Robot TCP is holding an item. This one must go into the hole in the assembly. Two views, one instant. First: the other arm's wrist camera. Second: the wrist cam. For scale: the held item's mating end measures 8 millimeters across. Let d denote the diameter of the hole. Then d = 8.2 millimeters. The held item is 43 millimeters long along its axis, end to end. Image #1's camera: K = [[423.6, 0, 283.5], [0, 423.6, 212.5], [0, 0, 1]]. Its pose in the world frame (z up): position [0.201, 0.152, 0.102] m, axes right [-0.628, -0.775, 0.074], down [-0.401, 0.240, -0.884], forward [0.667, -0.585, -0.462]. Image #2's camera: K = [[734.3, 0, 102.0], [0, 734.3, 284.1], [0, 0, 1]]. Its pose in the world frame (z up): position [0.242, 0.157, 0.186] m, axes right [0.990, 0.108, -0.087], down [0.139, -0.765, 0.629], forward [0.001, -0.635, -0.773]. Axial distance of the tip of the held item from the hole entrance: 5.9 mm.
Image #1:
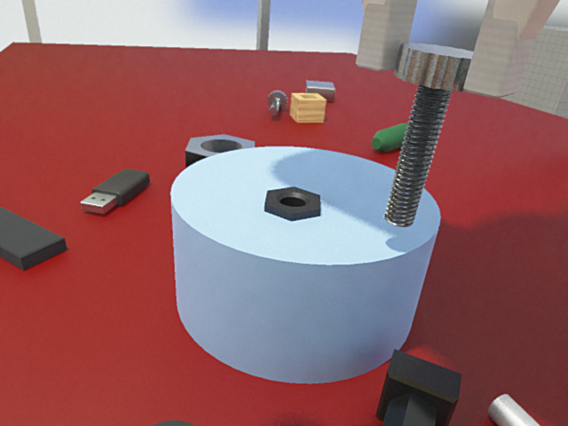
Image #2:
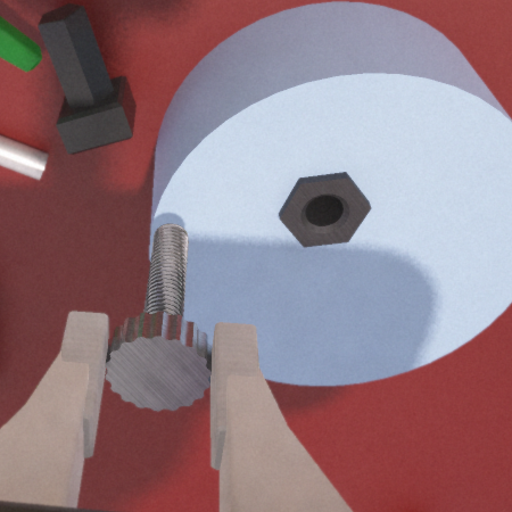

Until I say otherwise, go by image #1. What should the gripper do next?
Swing the item's tail end 2° left, pivoting on its tip. Move the item 30 mm left and 15 mm to the far side. Then guide it straight in.
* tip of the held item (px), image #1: (398, 220)
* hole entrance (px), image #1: (293, 199)
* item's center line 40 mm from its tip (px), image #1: (441, 62)
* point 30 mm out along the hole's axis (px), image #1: (302, 102)
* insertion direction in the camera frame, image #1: [-0.07, 0.88, 0.46]
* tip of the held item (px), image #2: (171, 237)
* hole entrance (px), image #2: (325, 214)
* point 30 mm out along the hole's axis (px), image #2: (348, 301)
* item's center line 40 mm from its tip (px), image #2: (158, 365)
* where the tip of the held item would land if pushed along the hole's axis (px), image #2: (171, 222)
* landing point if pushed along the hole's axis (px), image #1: (393, 239)
